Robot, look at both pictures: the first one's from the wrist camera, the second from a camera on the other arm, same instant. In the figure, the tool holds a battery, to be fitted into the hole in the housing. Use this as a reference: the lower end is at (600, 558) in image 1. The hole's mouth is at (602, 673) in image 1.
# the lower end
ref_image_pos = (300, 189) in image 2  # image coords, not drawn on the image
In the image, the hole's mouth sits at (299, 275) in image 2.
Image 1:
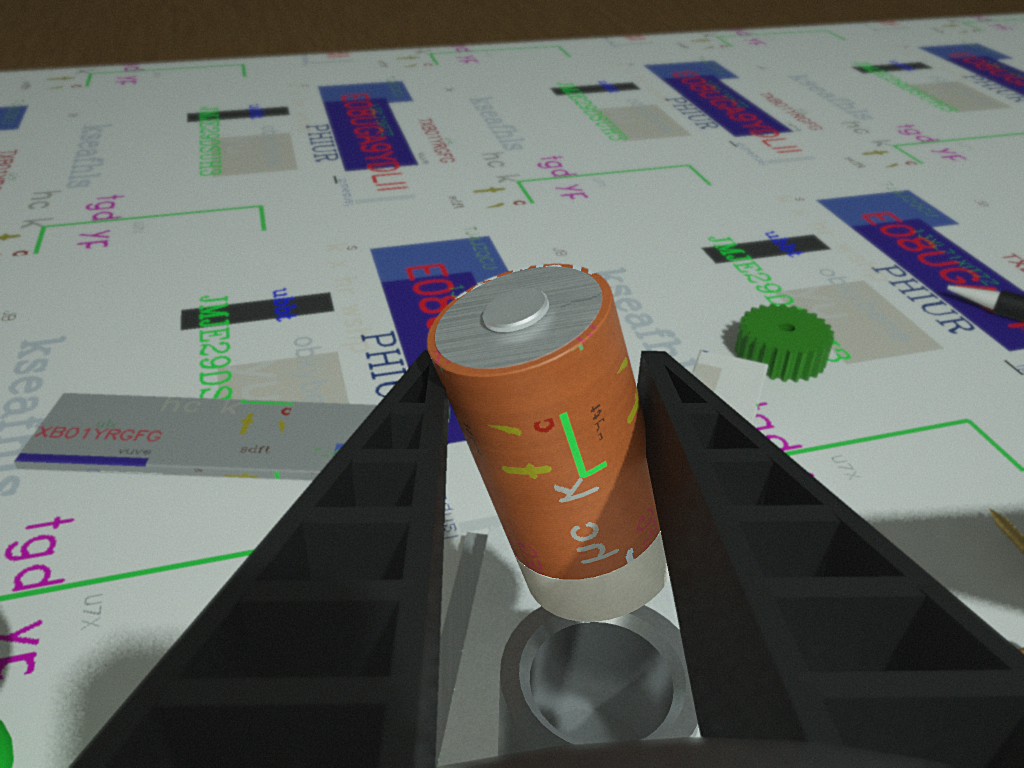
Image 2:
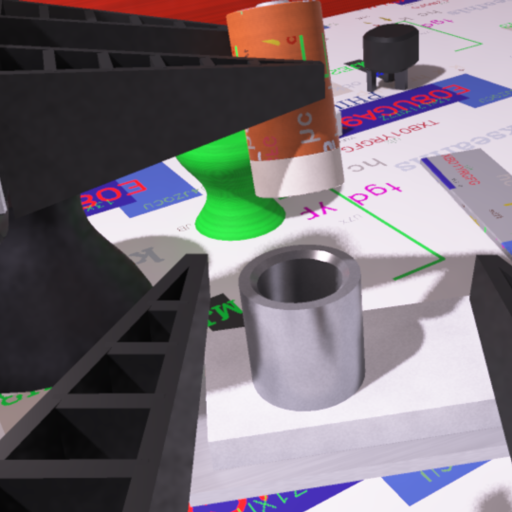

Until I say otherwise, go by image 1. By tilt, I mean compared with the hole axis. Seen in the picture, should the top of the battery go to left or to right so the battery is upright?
right
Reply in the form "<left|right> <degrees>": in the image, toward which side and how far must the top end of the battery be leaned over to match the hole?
right 17
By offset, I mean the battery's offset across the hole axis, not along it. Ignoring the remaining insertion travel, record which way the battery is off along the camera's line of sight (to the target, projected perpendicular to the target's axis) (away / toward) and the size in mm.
Away, 3 mm
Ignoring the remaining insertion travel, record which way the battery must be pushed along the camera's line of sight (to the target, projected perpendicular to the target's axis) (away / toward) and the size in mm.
Toward, 3 mm
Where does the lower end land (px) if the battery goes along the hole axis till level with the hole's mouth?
(587, 658)
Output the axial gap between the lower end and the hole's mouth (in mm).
27 mm
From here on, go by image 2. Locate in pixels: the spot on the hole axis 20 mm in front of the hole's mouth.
(293, 216)
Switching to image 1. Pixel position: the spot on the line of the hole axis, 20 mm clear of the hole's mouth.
(612, 602)
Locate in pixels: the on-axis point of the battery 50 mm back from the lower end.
(517, 313)
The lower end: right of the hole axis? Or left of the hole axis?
Left
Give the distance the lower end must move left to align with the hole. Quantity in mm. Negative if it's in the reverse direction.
-3
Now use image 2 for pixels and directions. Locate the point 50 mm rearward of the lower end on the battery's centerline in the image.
(273, 7)
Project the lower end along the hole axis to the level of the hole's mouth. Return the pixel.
(307, 269)
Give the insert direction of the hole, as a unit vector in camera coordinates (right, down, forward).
[0.07, 0.84, 0.54]
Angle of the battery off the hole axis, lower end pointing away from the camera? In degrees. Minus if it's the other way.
-17
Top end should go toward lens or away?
toward
